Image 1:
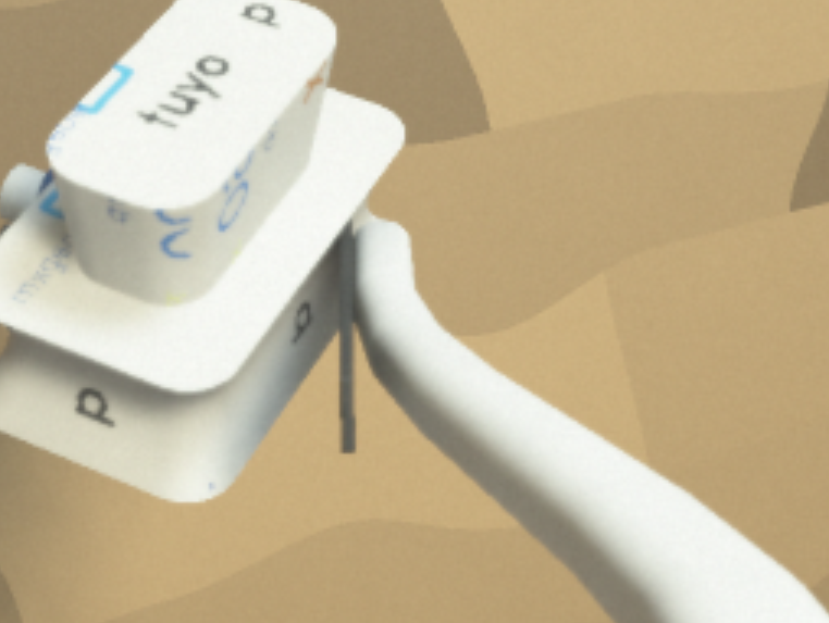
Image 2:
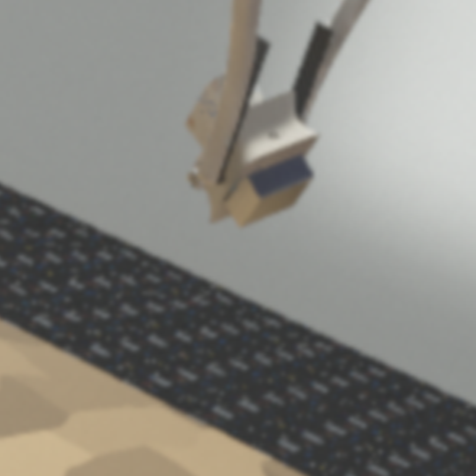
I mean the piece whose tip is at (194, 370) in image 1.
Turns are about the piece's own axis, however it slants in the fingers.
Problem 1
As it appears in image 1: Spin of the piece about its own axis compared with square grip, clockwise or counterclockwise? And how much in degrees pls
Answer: 26° clockwise
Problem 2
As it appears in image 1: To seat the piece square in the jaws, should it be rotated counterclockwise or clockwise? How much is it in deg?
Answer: 26° counterclockwise
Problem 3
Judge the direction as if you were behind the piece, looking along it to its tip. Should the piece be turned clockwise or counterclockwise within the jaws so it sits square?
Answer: counterclockwise
